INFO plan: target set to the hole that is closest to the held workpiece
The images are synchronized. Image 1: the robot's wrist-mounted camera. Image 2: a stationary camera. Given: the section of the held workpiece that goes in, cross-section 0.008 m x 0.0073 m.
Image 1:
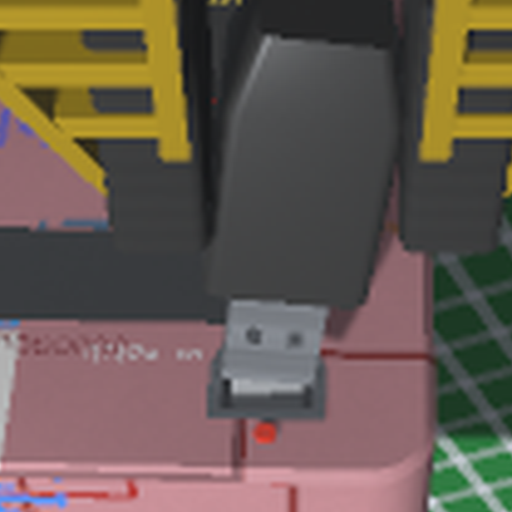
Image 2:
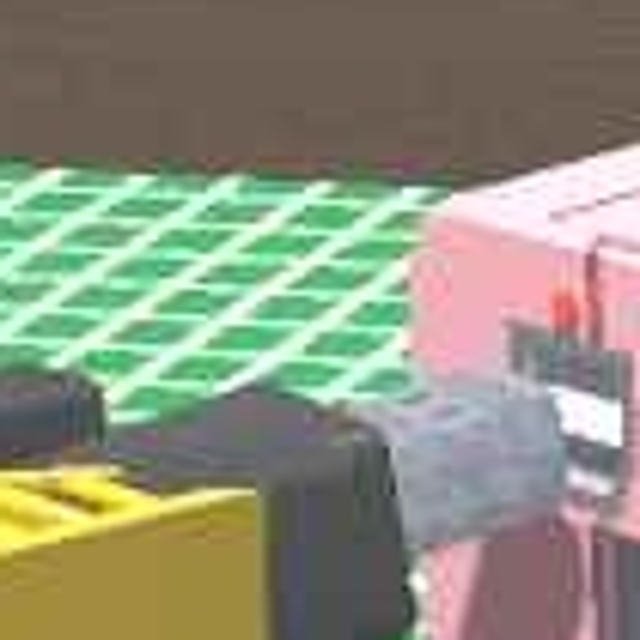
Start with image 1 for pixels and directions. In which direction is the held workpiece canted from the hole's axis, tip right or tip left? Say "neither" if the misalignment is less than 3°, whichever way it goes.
Left
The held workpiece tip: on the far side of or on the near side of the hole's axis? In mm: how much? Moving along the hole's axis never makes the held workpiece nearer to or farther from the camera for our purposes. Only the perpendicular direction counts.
0 mm
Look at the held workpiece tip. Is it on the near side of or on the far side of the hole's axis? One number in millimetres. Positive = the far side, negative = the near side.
0
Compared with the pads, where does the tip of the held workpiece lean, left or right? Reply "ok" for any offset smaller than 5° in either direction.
Left
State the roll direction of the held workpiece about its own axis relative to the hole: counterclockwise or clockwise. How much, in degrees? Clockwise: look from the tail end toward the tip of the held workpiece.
1.1° counterclockwise
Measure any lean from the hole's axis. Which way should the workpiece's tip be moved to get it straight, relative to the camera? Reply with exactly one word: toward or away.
away
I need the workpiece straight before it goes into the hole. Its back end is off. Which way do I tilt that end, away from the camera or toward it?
Toward the camera.
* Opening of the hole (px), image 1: (267, 375)
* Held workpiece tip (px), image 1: (267, 353)
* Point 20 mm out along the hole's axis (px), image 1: (264, 225)
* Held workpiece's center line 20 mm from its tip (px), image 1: (296, 181)
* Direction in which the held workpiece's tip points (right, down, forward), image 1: [-0.12, 0.69, 0.72]
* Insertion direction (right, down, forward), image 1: [0.02, 0.61, 0.79]
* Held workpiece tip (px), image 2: (529, 434)
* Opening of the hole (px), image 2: (573, 421)
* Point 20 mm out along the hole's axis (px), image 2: (283, 507)
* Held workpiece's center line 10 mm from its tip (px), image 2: (373, 491)
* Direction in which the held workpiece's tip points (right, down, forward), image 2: [0.91, -0.34, 0.24]
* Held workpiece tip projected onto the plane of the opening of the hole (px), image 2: (573, 421)
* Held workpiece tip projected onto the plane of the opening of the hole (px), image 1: (267, 375)
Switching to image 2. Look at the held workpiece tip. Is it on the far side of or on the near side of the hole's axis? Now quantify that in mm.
0 mm
